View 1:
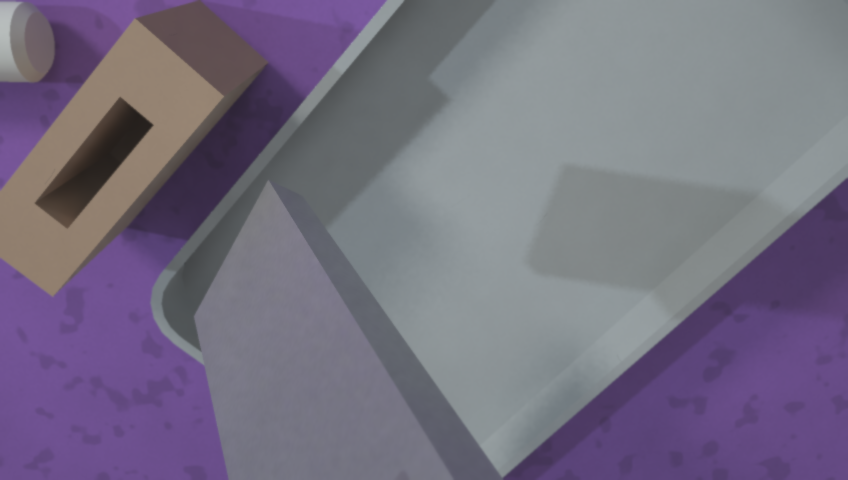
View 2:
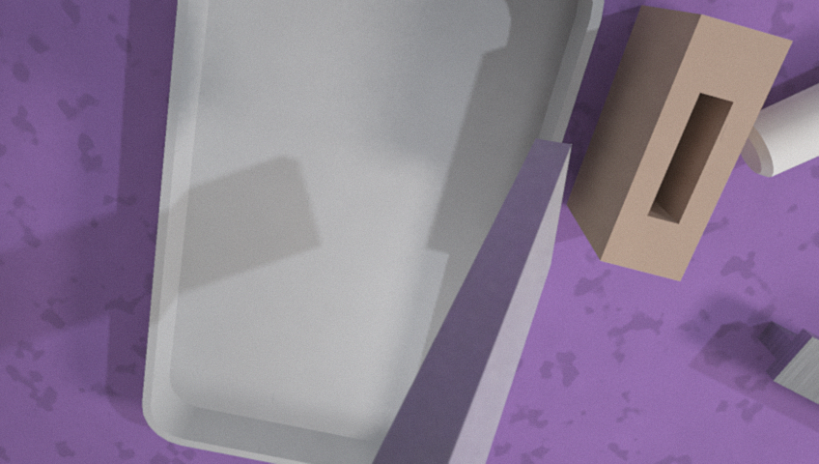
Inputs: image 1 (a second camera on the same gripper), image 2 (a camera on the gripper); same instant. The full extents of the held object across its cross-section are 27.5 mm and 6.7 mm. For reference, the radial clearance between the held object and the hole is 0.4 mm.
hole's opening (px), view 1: [92, 165]
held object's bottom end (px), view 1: [248, 255]
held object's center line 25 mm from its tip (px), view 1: [274, 319]
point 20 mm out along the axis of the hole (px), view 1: [41, 199]
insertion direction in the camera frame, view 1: [0.02, -0.37, 0.93]
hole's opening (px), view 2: [688, 160]
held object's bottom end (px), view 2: [543, 204]
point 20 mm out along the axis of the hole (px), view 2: [728, 189]
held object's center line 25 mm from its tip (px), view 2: [516, 273]
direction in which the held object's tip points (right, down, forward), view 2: [0.35, -0.50, 0.79]
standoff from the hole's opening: 15.2 mm
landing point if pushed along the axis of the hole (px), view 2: [532, 181]
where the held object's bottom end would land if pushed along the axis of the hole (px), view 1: [266, 225]

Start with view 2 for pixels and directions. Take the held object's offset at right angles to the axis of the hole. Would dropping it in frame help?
No

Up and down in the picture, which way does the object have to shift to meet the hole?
Up

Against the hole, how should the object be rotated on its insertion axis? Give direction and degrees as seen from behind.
Clockwise 11.3°

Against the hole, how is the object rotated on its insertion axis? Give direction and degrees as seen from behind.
Anticlockwise 11.3°

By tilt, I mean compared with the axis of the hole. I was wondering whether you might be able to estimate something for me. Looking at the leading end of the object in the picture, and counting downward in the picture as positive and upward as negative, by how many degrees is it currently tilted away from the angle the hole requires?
-9.9°
